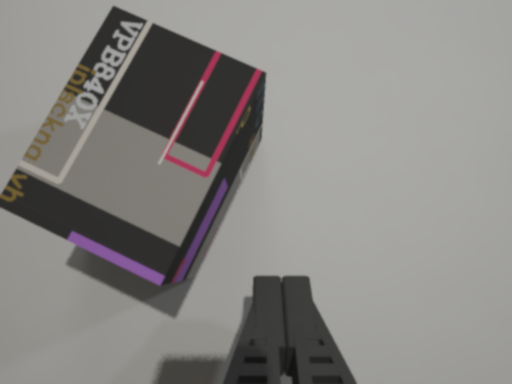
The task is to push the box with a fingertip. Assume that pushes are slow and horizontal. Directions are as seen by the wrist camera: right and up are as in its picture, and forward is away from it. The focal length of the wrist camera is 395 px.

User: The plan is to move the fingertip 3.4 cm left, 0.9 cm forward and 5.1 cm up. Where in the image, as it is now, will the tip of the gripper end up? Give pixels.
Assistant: (190, 150)

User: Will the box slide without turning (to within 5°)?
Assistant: No

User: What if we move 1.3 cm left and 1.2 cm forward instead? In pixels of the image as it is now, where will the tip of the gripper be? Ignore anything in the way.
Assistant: (244, 283)

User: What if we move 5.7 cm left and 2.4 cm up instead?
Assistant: (120, 223)

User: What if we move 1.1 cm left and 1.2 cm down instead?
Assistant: (248, 324)
